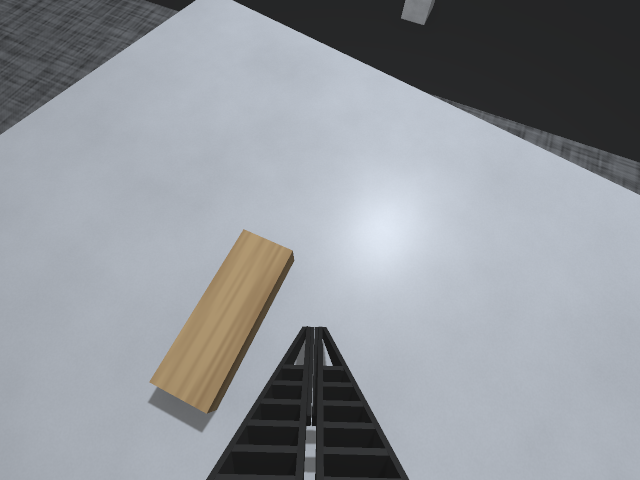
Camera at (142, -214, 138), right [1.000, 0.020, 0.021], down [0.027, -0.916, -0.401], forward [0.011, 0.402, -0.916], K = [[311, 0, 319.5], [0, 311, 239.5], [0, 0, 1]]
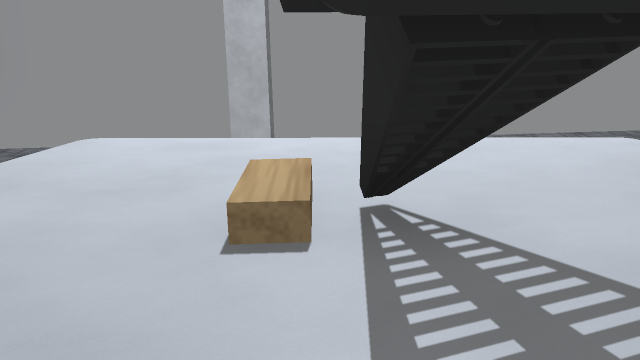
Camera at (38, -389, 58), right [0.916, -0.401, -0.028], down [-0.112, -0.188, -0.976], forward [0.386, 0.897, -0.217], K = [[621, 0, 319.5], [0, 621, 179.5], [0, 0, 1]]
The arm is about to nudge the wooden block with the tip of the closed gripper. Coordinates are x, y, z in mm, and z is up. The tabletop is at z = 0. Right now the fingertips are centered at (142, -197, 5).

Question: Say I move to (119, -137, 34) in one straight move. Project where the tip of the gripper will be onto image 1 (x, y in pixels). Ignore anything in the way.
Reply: (262, 165)

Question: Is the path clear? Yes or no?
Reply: Yes

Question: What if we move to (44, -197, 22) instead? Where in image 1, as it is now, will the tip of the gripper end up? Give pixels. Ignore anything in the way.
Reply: (42, 319)
